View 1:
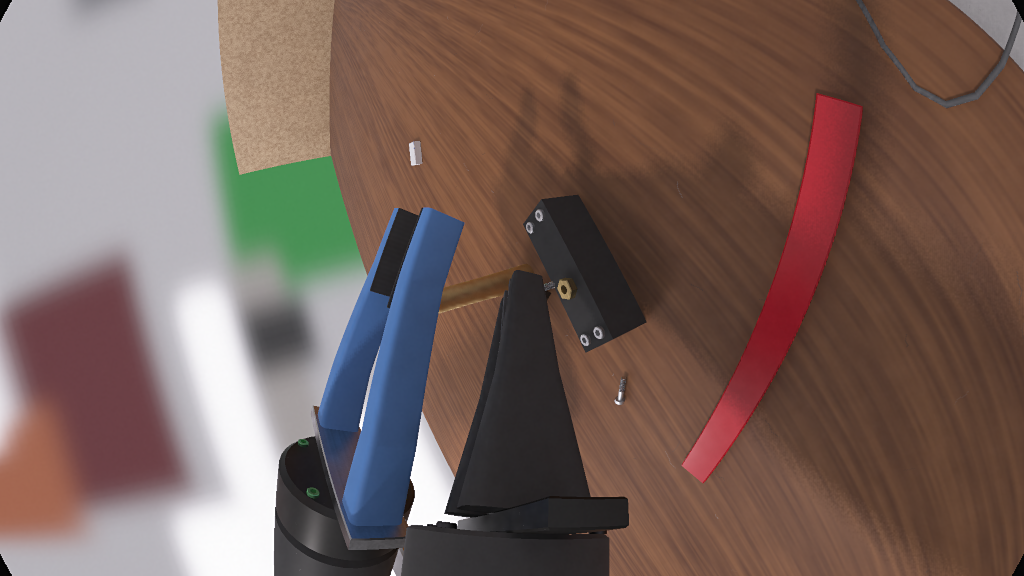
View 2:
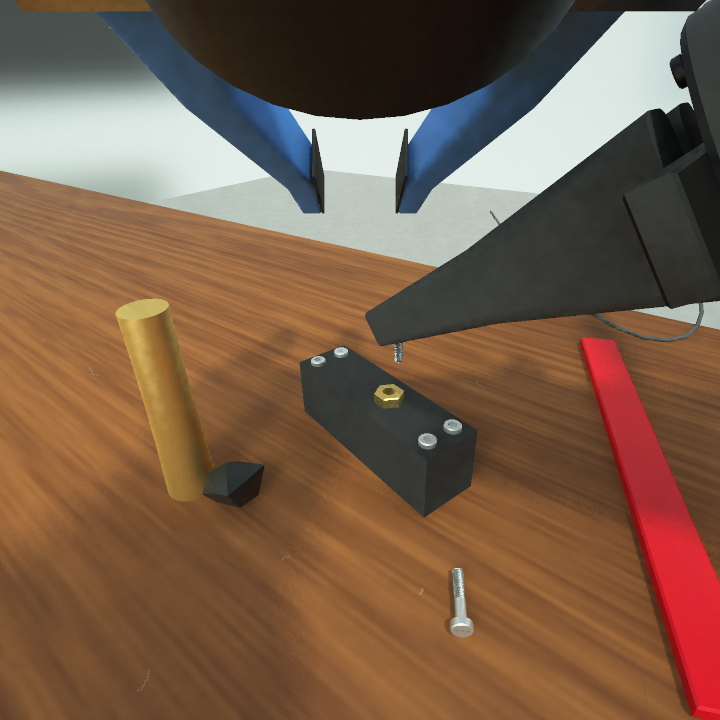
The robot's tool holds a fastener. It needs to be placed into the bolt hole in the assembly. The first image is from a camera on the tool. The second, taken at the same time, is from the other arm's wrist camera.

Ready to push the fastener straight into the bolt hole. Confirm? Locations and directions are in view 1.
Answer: Not yet. Move the fastener 4 mm down in the image and 5 mm away from the camera. Then guide it straight in.

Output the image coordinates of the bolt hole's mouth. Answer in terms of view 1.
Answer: (563, 289)

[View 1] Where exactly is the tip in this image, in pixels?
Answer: (552, 284)

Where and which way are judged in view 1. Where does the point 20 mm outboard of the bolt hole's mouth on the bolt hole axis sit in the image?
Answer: (528, 301)

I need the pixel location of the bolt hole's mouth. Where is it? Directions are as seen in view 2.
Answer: (388, 391)

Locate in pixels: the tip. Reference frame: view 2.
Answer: (398, 360)

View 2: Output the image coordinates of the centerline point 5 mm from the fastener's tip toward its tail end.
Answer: (398, 347)

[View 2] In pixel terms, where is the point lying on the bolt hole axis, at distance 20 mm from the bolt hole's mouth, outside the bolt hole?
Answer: (388, 339)

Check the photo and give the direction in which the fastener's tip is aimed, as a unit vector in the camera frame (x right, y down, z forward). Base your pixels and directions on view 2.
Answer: [0.04, 0.85, 0.53]

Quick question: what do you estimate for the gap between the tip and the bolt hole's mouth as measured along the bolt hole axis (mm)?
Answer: 9

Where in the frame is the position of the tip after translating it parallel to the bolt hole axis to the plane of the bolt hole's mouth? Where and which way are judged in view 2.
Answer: (398, 382)

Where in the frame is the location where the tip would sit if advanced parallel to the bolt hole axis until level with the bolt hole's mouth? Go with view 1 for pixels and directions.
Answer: (568, 279)

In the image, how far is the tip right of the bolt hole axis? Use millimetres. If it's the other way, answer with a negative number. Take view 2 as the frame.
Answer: 3
